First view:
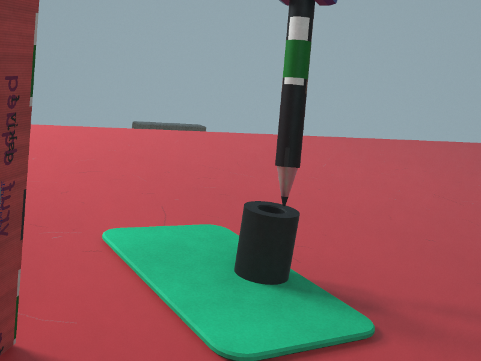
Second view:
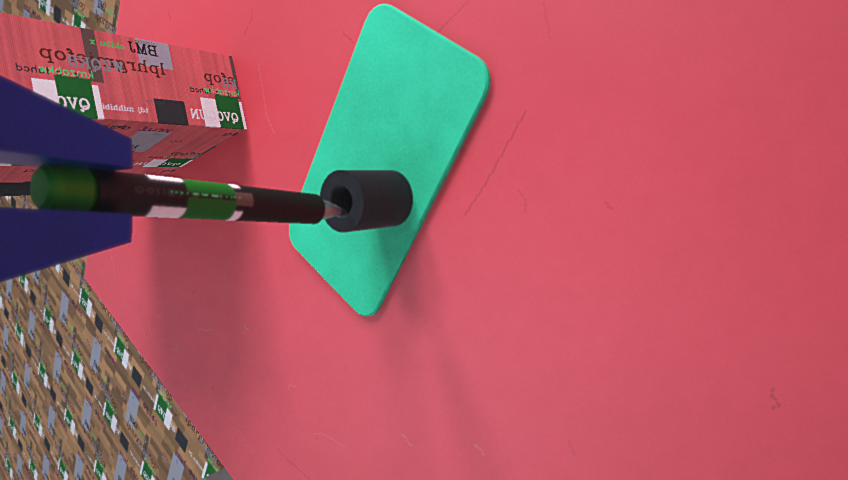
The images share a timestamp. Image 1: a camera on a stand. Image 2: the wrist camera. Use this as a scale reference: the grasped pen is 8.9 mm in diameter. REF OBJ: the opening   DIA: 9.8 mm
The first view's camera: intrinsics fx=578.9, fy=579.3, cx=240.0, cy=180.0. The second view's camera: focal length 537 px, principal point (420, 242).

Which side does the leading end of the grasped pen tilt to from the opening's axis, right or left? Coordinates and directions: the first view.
Right
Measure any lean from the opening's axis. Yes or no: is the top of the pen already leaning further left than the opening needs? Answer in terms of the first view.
yes
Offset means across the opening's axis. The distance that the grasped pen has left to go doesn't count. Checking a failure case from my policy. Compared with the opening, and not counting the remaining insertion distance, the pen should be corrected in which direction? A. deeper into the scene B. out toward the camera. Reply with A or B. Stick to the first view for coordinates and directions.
B
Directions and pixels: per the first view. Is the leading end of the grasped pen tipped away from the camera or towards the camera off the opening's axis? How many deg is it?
Towards, 7°
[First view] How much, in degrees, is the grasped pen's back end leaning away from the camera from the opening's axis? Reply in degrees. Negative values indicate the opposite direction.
+7
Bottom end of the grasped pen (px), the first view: (283, 206)
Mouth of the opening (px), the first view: (271, 209)
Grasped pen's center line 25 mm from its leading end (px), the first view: (290, 136)
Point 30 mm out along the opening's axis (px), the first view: (285, 125)
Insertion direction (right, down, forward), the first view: [-0.14, 0.97, 0.21]
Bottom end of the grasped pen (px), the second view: (345, 211)
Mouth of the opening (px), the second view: (340, 201)
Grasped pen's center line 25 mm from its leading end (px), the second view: (286, 206)
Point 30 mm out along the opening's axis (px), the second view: (261, 206)
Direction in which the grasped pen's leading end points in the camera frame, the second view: [0.54, 0.00, 0.84]
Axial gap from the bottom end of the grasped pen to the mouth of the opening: 1 mm
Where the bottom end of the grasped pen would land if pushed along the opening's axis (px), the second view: (348, 211)
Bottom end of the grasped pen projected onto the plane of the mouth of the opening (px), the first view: (283, 209)
